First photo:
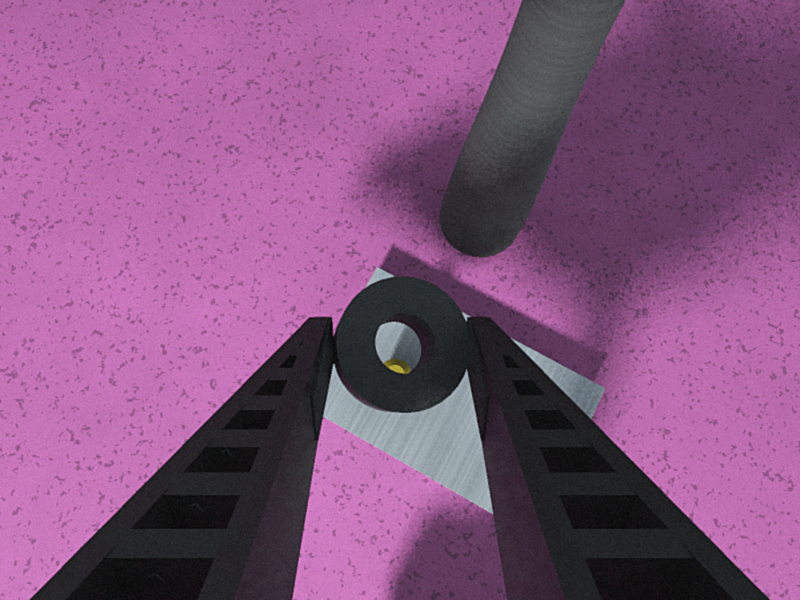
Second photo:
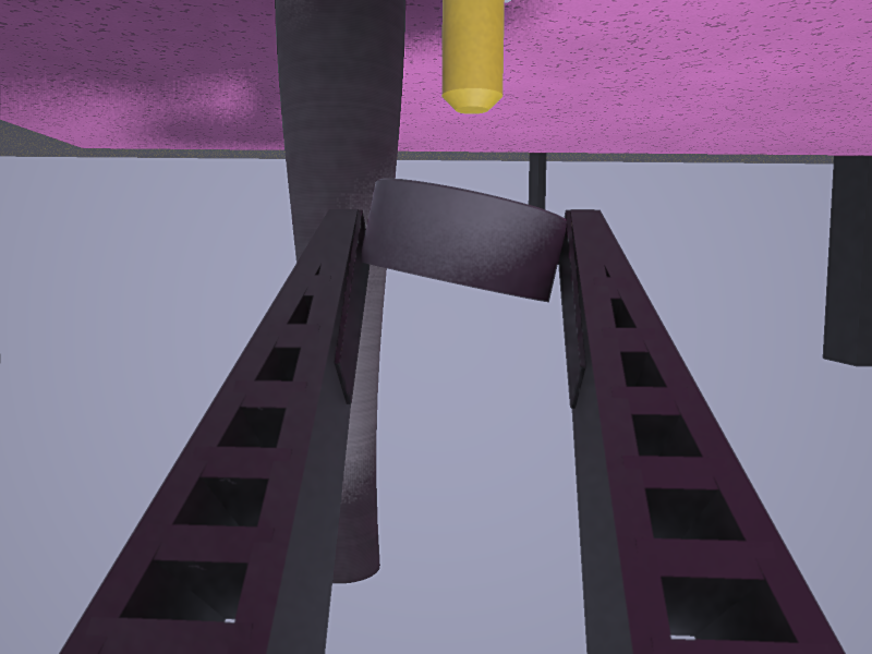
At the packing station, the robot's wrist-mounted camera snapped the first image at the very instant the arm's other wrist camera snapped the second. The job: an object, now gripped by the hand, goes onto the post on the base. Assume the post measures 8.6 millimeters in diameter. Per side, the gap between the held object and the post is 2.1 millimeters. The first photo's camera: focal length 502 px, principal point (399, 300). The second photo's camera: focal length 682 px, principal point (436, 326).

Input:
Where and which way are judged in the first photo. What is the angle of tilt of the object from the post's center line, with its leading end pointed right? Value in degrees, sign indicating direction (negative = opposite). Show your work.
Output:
Leading end at (394, 349)
10 mm back along its center line: (403, 344)
If it were straight, that would be at (393, 343)
The difference has a component of 9.4 px right
At about 4.63 px/mm, that's 9.4 / 4.63 = 2.0 mm
Its tail end leans asin(2.0 / 10) = 12° that way, so its leading end points left
Final answer: -12
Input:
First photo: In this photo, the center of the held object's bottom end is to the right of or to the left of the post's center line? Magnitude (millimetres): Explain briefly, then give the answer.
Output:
Leading end at (394, 349), post at (395, 374)
Gap along the axis ≈ 12.3 mm
Pushed straight on, it lands at (394, 354)
Its miss has a component of 0.2 px left
Scale that way ≈ 3.88 px/mm
Offset = 0.2 / 3.88 = 0.1 mm
Final answer: 0.1 mm left
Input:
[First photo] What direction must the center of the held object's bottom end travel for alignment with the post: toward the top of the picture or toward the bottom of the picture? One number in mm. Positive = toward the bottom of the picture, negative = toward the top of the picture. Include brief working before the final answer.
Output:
Leading end at (394, 349), post at (395, 374)
Gap along the axis ≈ 12.3 mm
Pushed straight on, it lands at (394, 354)
Its miss has a component of 19.5 px toward the top of the picture
Scale that way ≈ 3.89 px/mm
Offset = 19.5 / 3.89 = 5.0 mm
Final answer: 5.0
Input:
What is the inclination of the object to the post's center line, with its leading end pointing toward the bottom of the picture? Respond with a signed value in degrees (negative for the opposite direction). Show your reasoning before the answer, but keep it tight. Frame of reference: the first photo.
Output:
Leading end at (394, 349)
10 mm back along its center line: (403, 344)
If it were straight, that would be at (393, 343)
The difference has a component of 0.3 px toward the bottom of the picture
At about 4.61 px/mm, that's 0.3 / 4.61 = 0.1 mm
Its tail end leans asin(0.1 / 10) = 1° that way, so its leading end points toward the top of the picture
Final answer: -1
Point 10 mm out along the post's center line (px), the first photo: (394, 371)
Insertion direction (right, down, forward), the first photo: [0.00, 0.21, 0.98]
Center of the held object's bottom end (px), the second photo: (471, 201)
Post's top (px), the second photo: (472, 110)
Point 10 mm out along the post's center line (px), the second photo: (471, 182)
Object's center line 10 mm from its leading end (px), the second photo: (457, 267)
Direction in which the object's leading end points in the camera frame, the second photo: [0.21, -0.97, -0.09]
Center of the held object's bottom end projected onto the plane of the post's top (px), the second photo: (472, 118)
